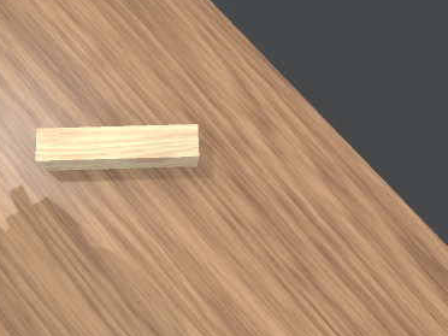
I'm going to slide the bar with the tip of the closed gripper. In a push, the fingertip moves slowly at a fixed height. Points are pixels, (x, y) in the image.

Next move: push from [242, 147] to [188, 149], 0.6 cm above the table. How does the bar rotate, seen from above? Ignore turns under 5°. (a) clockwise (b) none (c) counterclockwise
b

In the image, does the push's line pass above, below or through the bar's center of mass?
Through it

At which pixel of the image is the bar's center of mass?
[119, 148]
